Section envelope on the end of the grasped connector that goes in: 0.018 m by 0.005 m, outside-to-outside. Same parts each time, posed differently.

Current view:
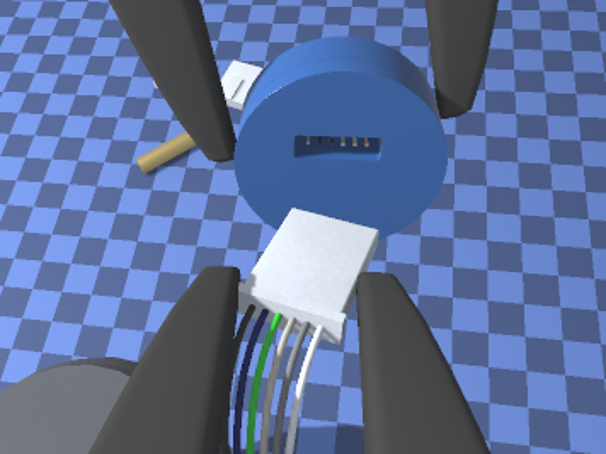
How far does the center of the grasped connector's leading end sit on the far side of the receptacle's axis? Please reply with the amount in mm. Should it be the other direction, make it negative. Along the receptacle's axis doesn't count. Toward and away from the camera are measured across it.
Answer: +6.3
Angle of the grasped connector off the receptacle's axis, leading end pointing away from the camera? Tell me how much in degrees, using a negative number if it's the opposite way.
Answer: +3
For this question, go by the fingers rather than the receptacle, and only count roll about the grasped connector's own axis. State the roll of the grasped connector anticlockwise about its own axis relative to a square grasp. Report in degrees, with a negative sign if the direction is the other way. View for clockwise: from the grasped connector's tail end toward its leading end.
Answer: -1
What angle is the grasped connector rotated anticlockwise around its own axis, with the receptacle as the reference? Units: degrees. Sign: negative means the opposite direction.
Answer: 0
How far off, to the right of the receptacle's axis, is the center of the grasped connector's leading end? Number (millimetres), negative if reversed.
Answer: -1.2
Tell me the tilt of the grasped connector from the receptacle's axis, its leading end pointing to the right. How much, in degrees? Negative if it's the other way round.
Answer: +19
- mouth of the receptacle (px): (337,148)

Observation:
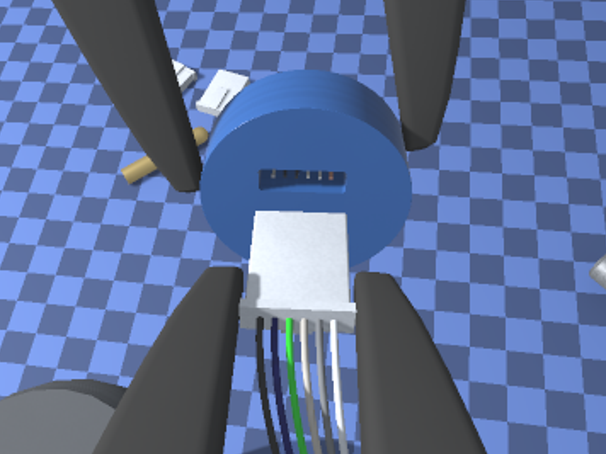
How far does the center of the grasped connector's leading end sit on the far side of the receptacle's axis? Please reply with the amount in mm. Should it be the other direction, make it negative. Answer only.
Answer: 0.0
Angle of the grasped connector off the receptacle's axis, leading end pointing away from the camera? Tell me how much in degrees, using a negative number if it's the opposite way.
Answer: 0
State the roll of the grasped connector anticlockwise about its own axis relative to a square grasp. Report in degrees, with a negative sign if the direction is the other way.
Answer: 0
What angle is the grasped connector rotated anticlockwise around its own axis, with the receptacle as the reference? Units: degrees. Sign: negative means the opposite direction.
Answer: 0
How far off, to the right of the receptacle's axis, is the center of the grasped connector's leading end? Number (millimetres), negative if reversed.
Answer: 0.0
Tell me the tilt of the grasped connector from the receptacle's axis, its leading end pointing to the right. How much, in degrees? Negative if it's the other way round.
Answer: 0
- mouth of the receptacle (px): (302,181)

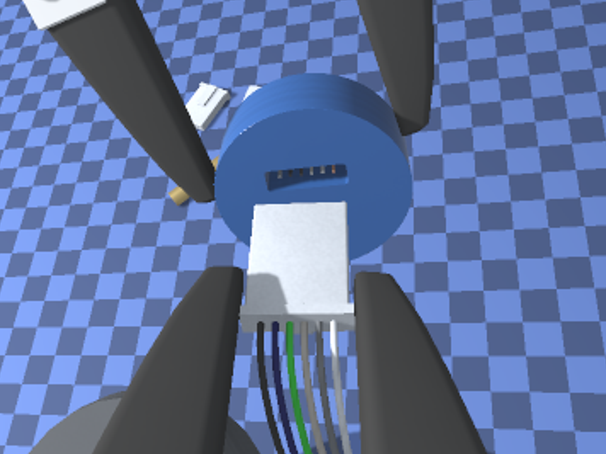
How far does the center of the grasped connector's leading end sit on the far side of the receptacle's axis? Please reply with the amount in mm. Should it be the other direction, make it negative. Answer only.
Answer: -7.8
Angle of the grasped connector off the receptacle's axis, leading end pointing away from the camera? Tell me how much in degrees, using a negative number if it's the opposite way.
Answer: -8
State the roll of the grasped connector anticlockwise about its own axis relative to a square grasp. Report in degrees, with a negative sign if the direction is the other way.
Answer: +6
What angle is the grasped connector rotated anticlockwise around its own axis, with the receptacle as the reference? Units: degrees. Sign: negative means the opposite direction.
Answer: -4
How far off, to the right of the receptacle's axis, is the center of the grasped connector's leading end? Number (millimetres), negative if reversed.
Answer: -0.8
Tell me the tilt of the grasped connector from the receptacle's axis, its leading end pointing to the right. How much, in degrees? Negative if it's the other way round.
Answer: 0
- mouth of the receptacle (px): (306,177)

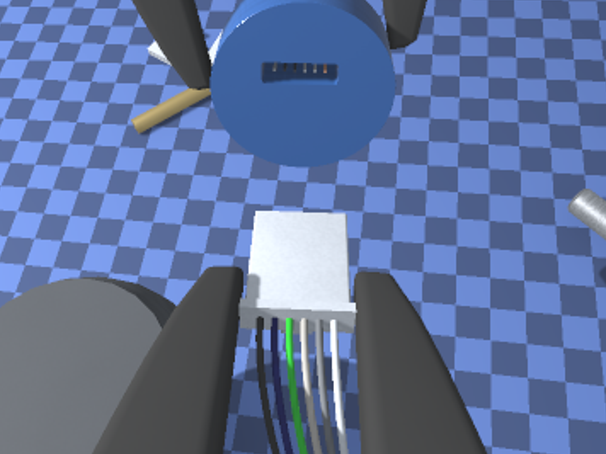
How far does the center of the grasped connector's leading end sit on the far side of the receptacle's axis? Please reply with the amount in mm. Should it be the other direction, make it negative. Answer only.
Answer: +7.4
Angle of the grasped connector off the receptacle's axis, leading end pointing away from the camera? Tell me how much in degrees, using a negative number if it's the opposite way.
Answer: 0
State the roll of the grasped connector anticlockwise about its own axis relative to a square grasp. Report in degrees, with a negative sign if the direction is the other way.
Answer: 0
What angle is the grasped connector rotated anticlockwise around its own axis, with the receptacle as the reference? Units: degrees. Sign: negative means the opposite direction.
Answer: 0
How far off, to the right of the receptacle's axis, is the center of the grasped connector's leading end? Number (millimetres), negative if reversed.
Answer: +1.7
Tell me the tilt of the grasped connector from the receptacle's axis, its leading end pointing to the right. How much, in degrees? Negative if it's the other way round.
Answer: 0
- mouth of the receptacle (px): (299,73)

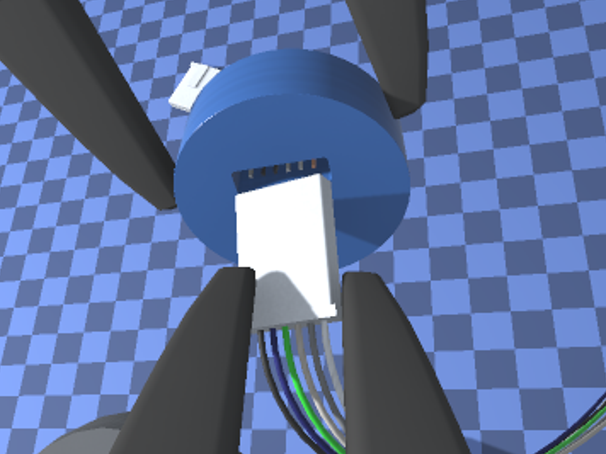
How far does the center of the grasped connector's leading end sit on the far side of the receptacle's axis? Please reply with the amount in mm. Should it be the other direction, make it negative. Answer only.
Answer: 0.0
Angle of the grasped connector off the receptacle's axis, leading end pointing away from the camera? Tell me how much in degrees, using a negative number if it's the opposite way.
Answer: -28
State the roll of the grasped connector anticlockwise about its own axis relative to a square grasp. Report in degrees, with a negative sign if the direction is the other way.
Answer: +27
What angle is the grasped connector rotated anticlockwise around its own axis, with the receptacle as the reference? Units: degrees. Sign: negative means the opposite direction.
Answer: +15
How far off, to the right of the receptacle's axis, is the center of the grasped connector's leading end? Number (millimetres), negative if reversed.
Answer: +0.3
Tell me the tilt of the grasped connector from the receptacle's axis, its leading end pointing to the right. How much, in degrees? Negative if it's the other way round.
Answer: -7
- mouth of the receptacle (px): (281,176)

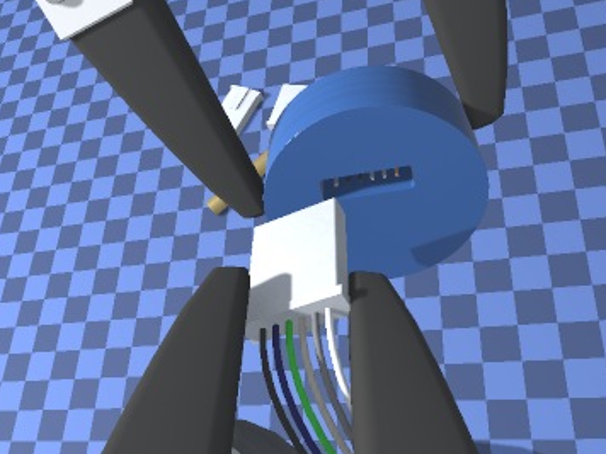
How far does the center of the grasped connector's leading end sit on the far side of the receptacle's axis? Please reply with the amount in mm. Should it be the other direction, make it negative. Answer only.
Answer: +2.7
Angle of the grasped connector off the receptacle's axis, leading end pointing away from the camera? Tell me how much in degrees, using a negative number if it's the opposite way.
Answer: 0
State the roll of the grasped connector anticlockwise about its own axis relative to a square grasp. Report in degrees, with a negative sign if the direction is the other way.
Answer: +28
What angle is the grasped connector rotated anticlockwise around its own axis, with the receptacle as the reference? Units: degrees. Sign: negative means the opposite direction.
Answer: +14
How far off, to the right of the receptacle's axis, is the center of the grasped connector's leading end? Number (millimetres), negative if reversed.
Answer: -13.7
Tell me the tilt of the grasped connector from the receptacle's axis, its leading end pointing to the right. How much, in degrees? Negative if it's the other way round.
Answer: 0
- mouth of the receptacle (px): (366,184)

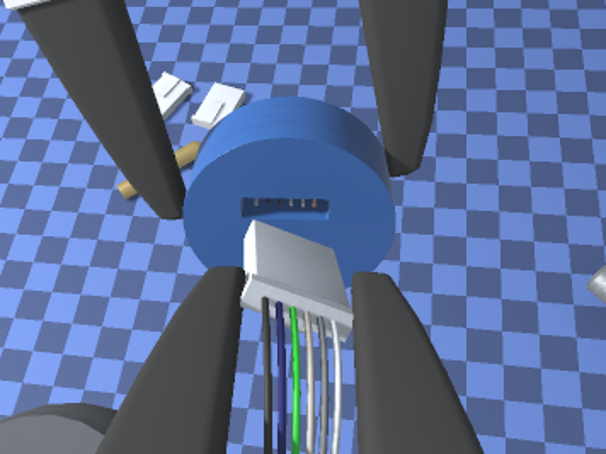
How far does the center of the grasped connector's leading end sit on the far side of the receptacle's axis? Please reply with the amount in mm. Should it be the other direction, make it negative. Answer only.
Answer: +1.3
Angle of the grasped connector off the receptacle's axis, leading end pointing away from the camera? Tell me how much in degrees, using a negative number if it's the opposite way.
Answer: +17
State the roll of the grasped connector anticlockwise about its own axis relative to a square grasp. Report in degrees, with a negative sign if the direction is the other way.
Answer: -22
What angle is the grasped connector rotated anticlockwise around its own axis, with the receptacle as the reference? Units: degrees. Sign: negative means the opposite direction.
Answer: -24
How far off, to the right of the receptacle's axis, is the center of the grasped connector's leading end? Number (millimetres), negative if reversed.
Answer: +1.3
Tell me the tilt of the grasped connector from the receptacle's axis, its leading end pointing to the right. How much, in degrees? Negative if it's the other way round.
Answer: -5
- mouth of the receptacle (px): (284,209)
